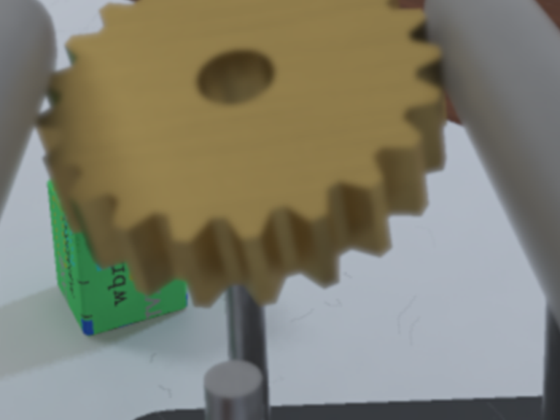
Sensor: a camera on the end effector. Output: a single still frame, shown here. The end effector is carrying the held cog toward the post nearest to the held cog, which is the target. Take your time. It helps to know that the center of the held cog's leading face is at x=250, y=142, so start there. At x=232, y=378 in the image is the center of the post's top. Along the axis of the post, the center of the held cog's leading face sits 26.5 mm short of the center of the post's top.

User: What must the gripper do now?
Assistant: Tilt the held cog's back end 8° right and 20° farther from the camera, pivoting on its bottom. Move the held cog 3 mm left and 1 mm closer to the camera. Then push it straight on.
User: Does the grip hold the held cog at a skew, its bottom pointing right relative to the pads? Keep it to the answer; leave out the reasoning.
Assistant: yes
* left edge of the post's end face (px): x=203, y=380
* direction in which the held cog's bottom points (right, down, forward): [0.16, 0.79, 0.60]
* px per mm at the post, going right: 9.4
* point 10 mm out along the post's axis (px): x=227, y=295
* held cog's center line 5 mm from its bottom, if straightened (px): x=248, y=96
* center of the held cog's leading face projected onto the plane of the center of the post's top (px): x=261, y=368
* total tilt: 22°
